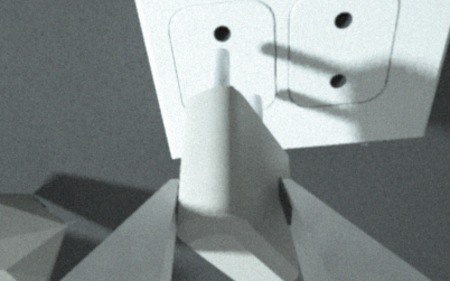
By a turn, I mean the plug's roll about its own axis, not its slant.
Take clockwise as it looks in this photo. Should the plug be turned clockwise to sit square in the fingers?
yes
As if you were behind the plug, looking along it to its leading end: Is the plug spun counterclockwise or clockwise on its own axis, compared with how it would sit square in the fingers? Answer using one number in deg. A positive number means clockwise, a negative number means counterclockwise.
-32
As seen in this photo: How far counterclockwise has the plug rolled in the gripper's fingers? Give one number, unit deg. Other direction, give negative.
32
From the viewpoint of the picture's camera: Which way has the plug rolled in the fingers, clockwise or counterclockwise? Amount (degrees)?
counterclockwise, 32°
